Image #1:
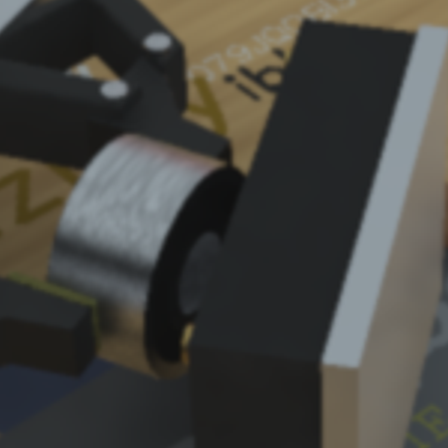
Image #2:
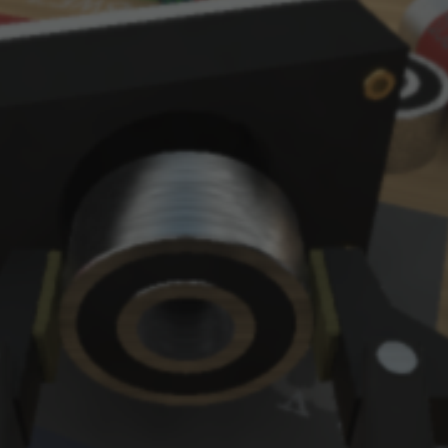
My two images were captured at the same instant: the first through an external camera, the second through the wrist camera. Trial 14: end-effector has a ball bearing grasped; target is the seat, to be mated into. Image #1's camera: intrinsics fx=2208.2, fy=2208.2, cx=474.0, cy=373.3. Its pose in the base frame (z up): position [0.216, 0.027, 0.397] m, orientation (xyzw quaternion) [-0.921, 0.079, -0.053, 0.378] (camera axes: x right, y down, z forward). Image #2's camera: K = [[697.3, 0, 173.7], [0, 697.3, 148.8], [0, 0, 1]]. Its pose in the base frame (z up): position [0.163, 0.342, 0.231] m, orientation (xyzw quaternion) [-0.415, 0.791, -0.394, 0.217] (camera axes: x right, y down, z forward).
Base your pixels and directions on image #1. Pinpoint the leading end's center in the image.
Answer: (199, 272)
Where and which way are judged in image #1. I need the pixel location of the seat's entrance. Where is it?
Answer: (256, 280)
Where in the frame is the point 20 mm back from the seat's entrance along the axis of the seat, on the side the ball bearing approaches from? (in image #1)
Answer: (136, 264)
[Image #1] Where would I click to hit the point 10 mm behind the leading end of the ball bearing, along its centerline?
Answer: (146, 254)
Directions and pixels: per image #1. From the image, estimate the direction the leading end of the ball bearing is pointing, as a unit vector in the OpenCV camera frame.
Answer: [0.91, 0.31, -0.26]
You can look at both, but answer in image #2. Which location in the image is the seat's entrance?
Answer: (170, 205)
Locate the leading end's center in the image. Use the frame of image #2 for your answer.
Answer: (185, 242)
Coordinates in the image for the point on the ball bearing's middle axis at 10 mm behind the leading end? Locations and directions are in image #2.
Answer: (185, 289)
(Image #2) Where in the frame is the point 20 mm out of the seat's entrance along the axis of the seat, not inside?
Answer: (203, 290)
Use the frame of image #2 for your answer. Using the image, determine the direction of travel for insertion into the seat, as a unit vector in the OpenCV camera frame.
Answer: [-0.25, -0.57, 0.78]
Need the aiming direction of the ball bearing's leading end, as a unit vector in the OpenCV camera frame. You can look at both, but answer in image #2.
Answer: [0.01, -0.60, 0.80]
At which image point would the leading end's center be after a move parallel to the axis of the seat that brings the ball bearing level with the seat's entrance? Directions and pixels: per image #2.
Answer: (170, 205)
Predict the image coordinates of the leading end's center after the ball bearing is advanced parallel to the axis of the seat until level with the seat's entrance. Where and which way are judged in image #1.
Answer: (256, 280)
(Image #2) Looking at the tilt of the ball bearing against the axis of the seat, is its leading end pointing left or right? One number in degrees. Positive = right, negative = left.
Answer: 14
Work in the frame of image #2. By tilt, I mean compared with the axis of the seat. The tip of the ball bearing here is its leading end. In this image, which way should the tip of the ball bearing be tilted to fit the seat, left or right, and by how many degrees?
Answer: Left, 14 degrees
